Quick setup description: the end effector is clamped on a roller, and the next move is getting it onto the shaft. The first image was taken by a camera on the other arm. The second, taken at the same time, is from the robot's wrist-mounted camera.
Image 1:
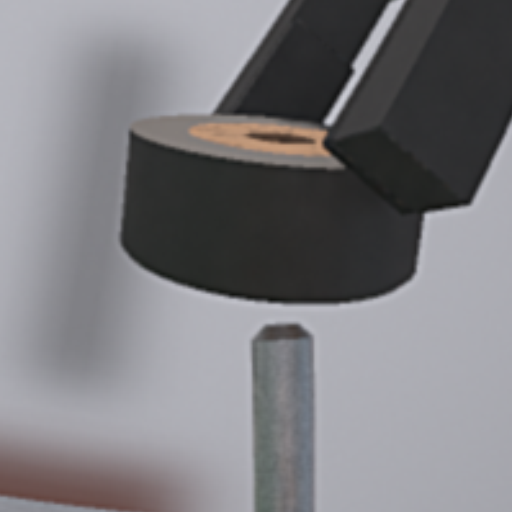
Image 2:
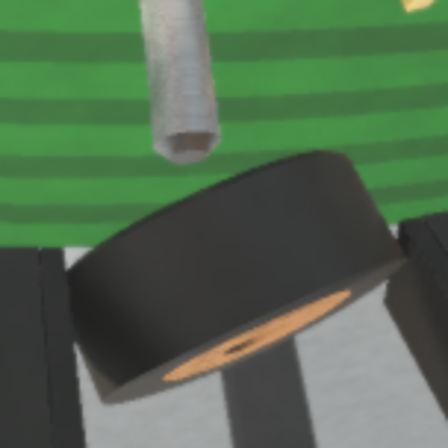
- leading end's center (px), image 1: (267, 258)
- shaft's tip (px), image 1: (282, 324)
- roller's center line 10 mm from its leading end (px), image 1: (279, 160)
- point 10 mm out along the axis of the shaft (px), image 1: (278, 225)
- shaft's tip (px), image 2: (188, 156)
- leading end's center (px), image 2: (203, 227)
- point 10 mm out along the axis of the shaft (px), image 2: (198, 255)
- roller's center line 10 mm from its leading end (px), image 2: (248, 318)
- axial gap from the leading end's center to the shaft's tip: 6.7 mm
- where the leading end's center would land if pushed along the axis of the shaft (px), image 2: (196, 163)
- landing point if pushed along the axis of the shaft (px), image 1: (269, 325)

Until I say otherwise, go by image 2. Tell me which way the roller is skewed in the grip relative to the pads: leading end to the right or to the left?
left

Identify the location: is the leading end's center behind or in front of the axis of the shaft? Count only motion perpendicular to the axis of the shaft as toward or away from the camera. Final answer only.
behind

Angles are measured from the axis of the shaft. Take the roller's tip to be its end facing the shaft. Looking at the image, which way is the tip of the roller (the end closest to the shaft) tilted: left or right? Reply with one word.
left

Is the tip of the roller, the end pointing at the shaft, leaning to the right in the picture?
No

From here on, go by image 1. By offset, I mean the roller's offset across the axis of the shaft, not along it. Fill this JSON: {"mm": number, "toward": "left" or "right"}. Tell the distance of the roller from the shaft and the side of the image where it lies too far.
{"mm": 1.2, "toward": "left"}

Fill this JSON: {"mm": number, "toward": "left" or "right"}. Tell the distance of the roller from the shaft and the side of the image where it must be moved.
{"mm": 1.2, "toward": "right"}
